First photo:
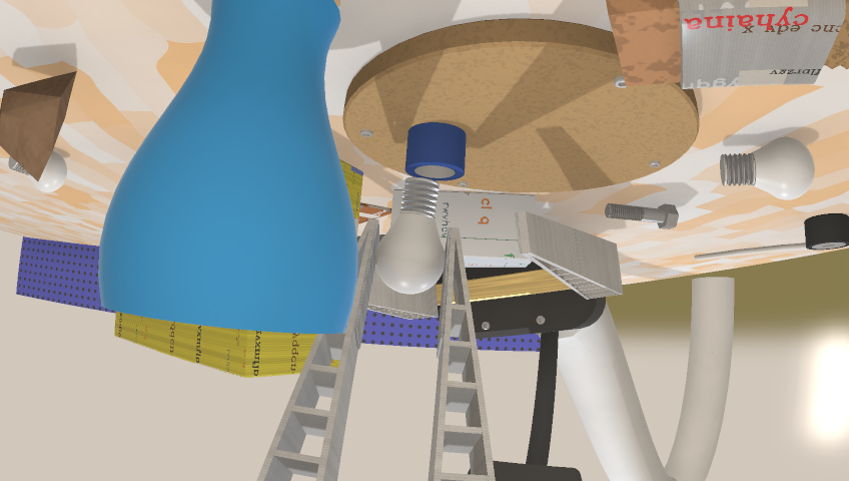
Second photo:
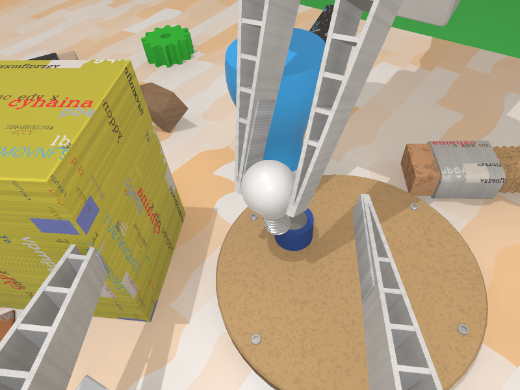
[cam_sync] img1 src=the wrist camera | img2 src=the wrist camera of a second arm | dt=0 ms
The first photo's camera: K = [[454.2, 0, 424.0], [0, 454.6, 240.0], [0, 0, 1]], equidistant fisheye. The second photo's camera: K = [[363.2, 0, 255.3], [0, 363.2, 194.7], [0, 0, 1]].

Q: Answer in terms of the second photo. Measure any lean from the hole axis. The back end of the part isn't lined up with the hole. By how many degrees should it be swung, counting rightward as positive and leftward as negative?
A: +6°
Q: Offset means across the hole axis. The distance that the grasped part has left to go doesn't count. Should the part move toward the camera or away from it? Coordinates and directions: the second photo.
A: away
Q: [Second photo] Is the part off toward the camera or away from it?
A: toward
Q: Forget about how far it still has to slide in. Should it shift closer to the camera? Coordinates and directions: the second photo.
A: No
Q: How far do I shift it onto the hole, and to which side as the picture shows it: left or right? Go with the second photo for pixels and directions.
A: 7.1 mm to the right
